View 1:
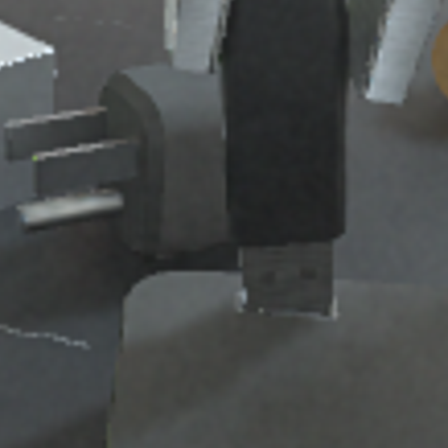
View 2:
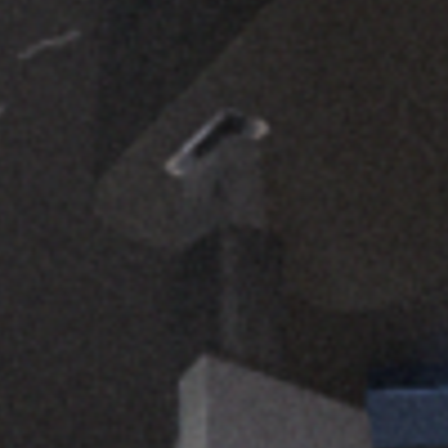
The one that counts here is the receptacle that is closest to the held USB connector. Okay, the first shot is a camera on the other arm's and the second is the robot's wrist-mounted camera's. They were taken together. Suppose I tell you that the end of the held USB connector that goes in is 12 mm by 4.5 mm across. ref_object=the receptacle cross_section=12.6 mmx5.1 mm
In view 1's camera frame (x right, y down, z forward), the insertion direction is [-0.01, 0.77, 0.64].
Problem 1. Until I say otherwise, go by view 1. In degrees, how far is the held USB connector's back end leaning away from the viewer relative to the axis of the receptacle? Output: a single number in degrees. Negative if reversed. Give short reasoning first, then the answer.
If it were straight, the held USB connector would be seen about 59° from end-on
It's seen about 53° from end-on
Its back end leans 59 - 53 = 6° toward the viewer, so its leading end points away from the viewer
Answer: -6
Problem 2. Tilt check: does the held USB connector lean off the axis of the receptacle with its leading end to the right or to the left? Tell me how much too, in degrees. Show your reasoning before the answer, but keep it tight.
Leading end at (287, 300)
30 mm back along its center line: (283, 102)
If it were straight, that would be at (317, 89)
The difference has a component of 31.2 px to the left
At about 8.24 px/mm, that's 31.2 / 8.24 = 3.8 mm
Its back end leans asin(3.8 / 30) = 7° that way, so its leading end points to the right
Answer: Right, 7°
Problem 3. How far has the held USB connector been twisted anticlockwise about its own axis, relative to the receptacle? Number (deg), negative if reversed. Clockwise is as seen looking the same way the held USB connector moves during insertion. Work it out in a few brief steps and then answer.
Across its leading end, its midline runs from (243, 304) to (331, 296)
Matched to the receptacle, that would run from (243, 302) to (332, 298)
So it's rolled about 4° anticlockwise
Answer: 4
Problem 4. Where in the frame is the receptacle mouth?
(286, 304)
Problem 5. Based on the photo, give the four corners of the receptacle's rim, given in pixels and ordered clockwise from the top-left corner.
(241, 292), (331, 298), (333, 317), (241, 311)
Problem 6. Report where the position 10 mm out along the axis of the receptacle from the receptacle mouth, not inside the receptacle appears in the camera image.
(295, 240)
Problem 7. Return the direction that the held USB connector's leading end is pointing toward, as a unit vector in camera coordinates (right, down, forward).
[0.14, 0.70, 0.71]
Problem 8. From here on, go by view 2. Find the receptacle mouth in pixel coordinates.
(215, 147)
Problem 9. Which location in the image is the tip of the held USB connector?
(220, 157)
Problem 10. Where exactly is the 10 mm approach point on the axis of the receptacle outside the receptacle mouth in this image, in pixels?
(216, 216)
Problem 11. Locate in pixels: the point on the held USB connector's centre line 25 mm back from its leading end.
(225, 355)
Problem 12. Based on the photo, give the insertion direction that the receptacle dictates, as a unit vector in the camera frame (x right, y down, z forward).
[-0.01, -0.89, 0.45]
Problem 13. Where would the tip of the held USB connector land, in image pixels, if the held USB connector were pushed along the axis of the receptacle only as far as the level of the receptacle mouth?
(220, 149)
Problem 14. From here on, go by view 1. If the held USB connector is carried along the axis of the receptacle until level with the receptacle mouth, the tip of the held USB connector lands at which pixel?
(286, 307)
